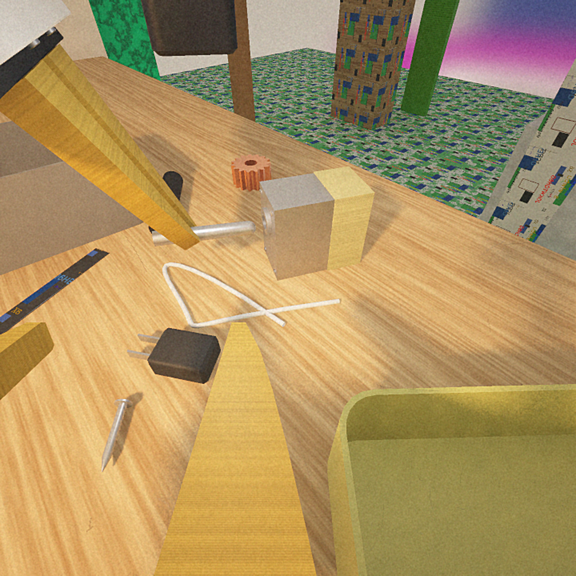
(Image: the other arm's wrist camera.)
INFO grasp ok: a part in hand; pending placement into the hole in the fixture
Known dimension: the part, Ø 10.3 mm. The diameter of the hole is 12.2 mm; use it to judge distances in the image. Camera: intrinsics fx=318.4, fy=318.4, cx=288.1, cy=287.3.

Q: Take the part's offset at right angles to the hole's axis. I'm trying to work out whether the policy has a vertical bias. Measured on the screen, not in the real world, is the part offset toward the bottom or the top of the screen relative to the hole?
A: Bottom
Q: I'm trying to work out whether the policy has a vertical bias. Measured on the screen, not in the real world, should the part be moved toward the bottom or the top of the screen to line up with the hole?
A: Top
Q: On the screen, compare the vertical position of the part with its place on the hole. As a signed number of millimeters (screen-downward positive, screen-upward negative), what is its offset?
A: +2.8 mm
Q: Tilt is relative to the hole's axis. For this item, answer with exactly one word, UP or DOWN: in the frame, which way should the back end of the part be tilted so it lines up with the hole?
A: DOWN
